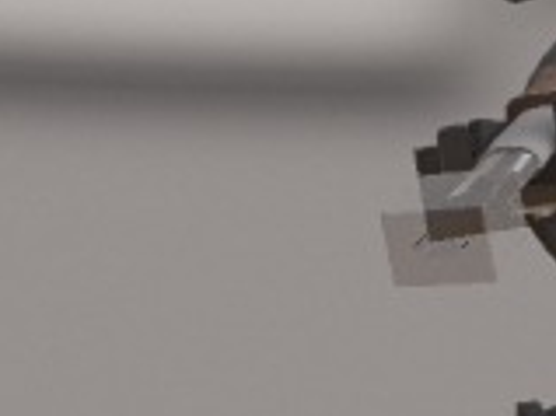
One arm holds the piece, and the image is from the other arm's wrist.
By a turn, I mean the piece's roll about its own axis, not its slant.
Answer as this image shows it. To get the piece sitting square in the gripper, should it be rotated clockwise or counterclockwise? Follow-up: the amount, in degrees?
5.3° counterclockwise

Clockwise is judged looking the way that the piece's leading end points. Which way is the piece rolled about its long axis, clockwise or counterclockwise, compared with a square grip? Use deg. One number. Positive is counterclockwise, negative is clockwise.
5.3

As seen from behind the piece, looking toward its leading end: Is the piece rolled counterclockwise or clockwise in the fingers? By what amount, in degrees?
5.3° counterclockwise

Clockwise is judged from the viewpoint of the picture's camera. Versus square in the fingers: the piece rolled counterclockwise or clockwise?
clockwise
